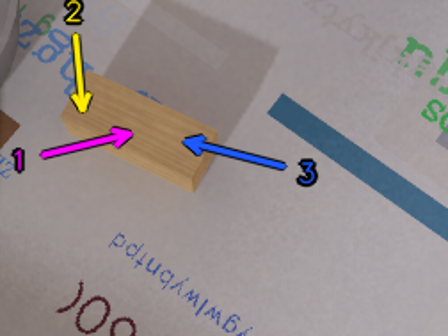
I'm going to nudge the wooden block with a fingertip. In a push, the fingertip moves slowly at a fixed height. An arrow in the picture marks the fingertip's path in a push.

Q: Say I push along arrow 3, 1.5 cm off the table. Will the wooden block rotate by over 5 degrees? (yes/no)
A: no
